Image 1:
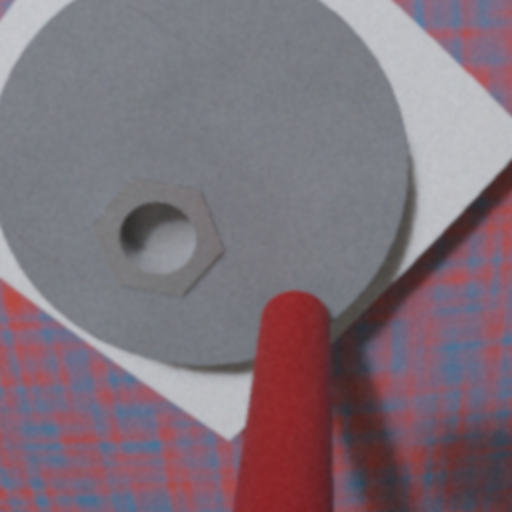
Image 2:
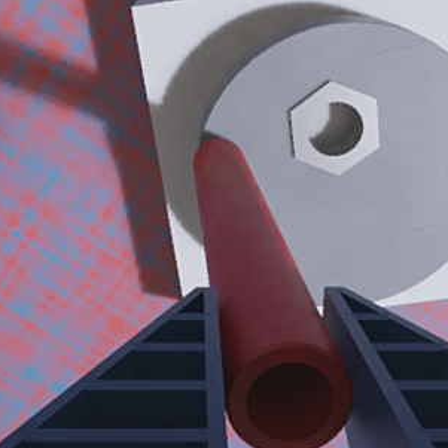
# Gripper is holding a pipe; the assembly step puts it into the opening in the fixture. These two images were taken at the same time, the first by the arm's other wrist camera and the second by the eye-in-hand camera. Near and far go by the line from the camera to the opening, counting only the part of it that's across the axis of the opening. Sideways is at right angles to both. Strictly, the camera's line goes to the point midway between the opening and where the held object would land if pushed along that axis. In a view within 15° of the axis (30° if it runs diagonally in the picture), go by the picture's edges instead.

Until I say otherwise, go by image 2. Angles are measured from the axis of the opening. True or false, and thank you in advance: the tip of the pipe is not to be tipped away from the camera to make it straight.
True

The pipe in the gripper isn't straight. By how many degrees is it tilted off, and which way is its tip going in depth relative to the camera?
4°, tip away from the camera

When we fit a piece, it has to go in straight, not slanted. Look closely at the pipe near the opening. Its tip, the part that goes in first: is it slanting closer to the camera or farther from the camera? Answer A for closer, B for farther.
B

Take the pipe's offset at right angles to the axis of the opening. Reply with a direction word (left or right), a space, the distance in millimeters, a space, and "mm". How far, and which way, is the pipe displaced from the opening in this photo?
left 36.4 mm

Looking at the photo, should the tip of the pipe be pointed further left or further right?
It should be pointed further right.

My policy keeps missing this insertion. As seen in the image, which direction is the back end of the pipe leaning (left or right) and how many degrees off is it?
Right, 4 degrees

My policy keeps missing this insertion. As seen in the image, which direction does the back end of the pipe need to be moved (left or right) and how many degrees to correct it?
Left, 4 degrees
